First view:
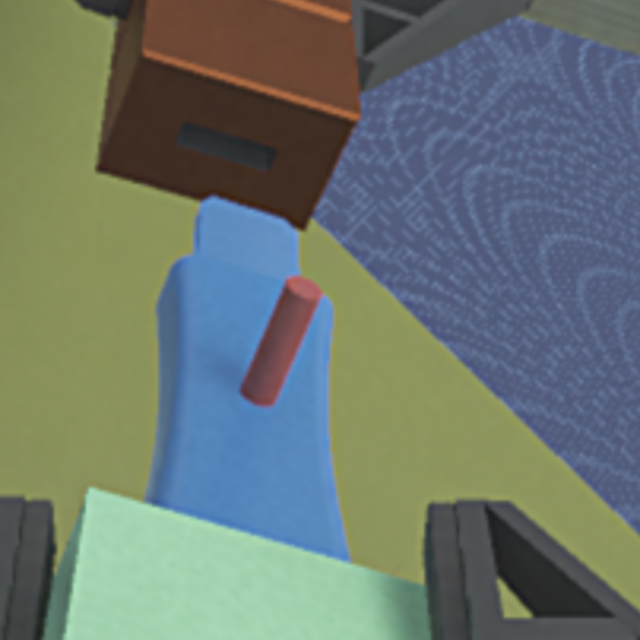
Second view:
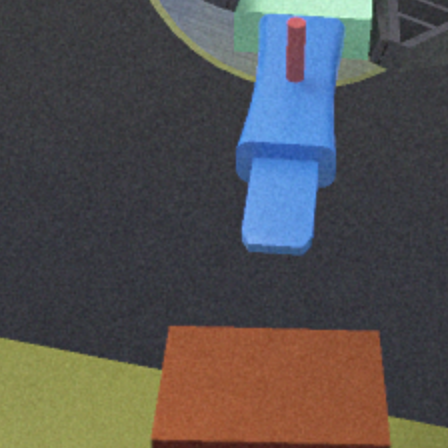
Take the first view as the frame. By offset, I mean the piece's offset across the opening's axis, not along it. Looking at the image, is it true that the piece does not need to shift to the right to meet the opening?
Yes
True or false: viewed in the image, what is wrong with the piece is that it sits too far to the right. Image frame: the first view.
True
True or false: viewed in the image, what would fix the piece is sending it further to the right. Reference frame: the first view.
False
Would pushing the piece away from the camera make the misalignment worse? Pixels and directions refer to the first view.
No
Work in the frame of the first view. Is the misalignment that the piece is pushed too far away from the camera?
No
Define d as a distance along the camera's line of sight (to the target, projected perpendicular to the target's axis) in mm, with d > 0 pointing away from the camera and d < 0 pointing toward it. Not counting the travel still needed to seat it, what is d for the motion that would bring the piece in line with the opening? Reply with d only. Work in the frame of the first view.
5
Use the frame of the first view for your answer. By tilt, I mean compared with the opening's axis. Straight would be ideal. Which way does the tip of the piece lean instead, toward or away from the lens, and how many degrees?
Away from the lens, 11°
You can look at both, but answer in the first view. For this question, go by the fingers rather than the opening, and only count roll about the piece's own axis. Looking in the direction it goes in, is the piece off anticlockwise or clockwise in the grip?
clockwise
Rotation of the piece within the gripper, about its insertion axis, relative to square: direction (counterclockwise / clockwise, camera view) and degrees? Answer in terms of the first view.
clockwise, 19°
